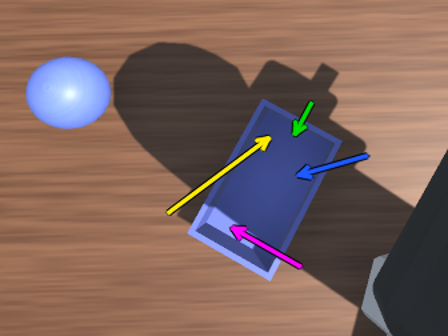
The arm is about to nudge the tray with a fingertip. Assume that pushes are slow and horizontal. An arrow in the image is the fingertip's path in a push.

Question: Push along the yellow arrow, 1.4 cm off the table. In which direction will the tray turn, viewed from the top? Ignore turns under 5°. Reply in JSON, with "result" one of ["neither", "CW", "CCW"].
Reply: {"result": "CW"}

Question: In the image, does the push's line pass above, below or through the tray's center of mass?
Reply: Above it

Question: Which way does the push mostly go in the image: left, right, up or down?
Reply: right
